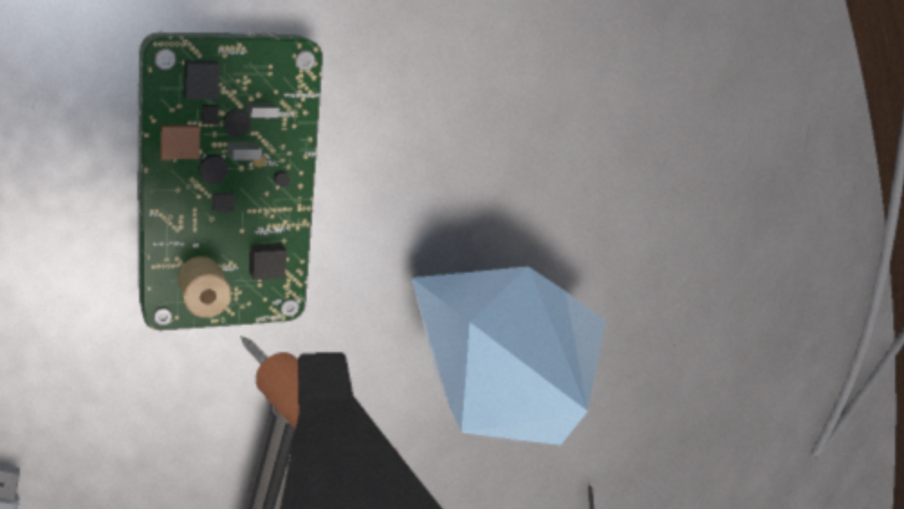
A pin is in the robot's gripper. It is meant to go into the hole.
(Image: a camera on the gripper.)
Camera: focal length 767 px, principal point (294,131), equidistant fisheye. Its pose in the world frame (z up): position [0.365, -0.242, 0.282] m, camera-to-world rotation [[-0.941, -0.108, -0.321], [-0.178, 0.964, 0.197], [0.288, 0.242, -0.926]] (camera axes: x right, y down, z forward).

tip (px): (240,336)
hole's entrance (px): (208,296)
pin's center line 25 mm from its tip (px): (293,390)
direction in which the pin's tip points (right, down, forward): [-0.49, -0.24, 0.84]
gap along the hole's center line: 25.6 mm
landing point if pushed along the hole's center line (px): (218,289)

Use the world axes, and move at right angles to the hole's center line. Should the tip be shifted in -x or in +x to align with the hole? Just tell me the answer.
+x

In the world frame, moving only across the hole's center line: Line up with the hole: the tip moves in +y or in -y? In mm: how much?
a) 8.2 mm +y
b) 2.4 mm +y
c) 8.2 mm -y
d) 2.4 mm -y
b

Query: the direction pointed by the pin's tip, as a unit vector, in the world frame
[0.22, 0.02, -0.98]

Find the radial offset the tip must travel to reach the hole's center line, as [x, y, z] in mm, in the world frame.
[2.4, 2.4, 0.0]

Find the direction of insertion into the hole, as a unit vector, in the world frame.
[0.00, 0.00, -1.00]

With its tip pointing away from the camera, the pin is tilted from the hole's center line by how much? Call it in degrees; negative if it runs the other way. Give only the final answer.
-5

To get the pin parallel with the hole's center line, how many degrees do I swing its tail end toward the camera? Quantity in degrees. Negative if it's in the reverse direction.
5

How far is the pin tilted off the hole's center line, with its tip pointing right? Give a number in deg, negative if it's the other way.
-12

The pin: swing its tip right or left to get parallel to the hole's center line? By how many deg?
right, 12°

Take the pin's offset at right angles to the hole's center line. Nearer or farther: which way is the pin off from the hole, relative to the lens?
Nearer
